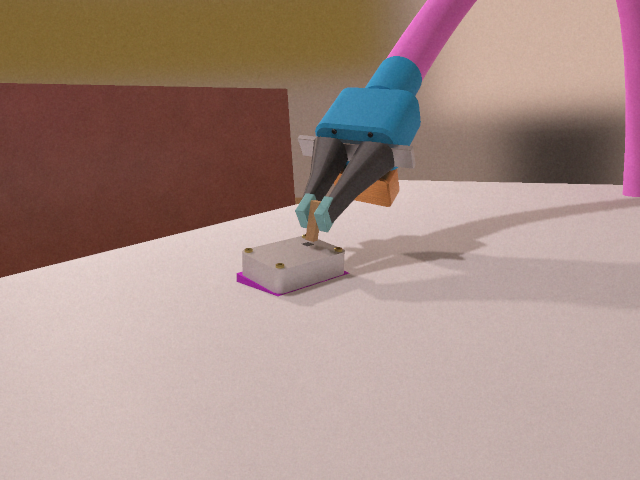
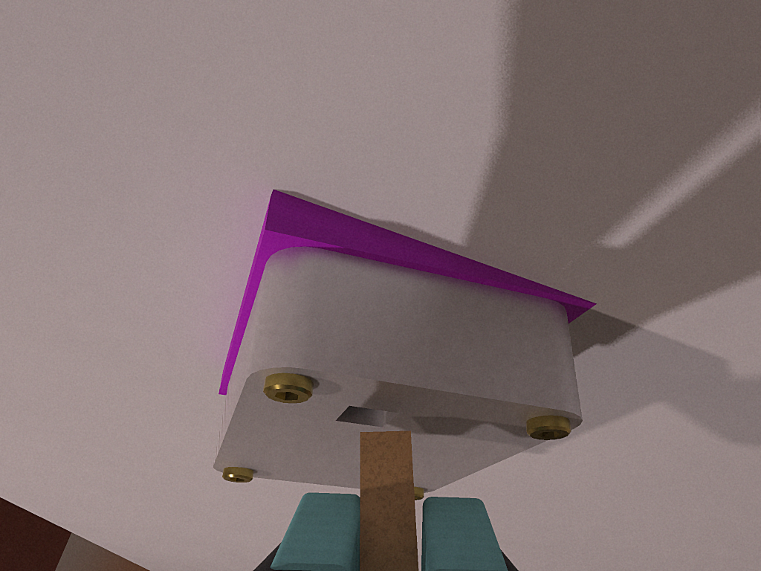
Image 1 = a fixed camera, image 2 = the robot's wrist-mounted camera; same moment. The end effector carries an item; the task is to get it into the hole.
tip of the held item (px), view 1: (311, 240)
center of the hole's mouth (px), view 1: (307, 244)
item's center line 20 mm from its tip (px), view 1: (315, 215)
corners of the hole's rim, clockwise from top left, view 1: (300, 243), (308, 241), (314, 244), (307, 246)
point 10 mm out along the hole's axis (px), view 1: (308, 232)
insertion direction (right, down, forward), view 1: [-0.03, 0.95, 0.32]
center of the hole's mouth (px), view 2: (366, 417)
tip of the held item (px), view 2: (385, 441)
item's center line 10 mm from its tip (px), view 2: (387, 510)
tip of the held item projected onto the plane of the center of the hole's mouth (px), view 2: (386, 416)
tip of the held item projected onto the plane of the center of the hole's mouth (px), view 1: (311, 244)

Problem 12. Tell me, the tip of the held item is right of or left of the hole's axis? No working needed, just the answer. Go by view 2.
right

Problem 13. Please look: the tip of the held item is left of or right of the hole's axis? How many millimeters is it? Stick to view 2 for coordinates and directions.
3.1 mm right

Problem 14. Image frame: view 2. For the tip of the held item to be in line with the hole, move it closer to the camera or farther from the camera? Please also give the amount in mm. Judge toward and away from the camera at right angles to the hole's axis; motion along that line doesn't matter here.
0.5 mm farther

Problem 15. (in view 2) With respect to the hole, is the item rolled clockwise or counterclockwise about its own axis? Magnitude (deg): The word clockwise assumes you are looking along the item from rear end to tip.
20 degrees counterclockwise

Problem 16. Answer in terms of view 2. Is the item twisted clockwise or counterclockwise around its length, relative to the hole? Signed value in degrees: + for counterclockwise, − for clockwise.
20

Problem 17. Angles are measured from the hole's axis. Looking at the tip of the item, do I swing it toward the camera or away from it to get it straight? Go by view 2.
Toward

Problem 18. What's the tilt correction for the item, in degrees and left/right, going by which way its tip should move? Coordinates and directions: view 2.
3° right

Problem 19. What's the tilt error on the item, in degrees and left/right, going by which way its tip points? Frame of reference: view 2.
3° left
